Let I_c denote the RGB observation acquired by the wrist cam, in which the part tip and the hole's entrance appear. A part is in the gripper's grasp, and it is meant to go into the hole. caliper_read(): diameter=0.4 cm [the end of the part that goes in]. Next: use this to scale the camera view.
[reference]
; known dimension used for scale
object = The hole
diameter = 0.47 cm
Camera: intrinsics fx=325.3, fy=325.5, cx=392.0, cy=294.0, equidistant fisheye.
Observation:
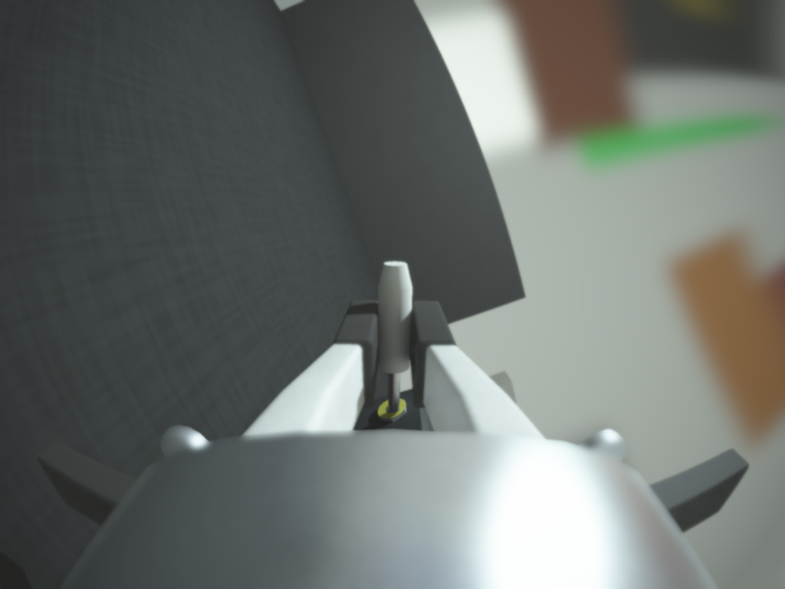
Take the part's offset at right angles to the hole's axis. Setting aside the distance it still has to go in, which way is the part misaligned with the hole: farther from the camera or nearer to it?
Nearer

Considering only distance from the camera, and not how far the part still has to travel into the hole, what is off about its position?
It is too close to the camera

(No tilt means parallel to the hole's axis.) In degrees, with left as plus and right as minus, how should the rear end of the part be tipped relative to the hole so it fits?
+21°

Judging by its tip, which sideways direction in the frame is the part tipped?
Left

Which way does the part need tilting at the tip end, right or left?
Right
